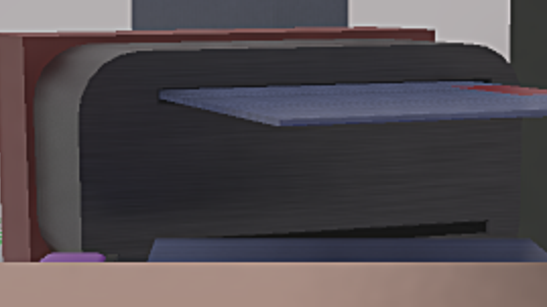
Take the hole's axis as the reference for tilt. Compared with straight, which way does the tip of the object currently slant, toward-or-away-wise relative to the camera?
Away from the camera
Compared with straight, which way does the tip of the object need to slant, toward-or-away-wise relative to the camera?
Toward the camera
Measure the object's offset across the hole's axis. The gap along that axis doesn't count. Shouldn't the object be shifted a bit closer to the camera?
No
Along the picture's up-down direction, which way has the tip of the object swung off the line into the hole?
Upward
